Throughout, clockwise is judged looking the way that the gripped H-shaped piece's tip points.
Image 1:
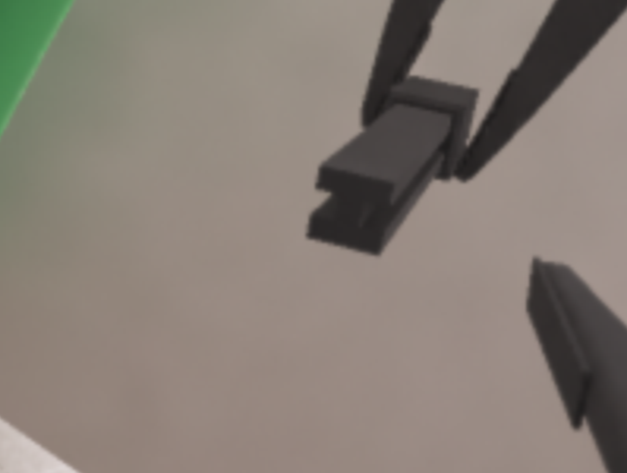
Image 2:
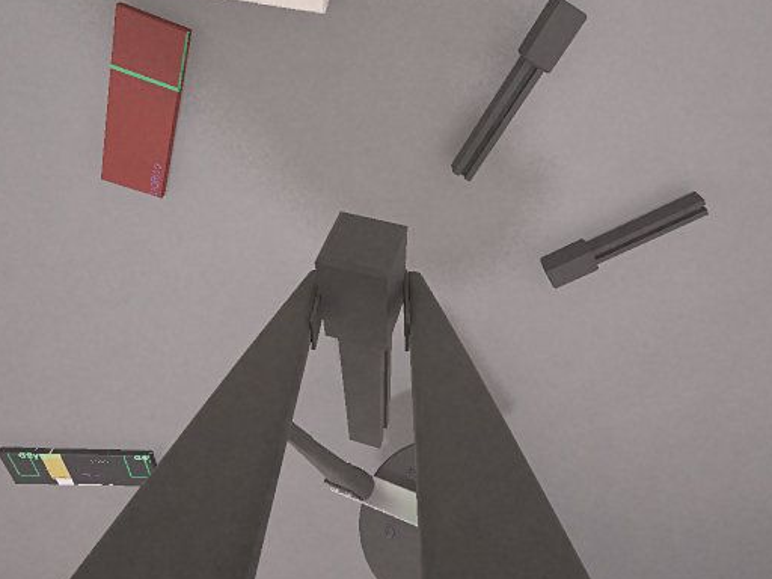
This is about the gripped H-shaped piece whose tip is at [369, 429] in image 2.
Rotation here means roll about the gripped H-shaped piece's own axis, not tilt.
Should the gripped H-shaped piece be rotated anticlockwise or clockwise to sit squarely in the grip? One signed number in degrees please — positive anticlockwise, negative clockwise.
16
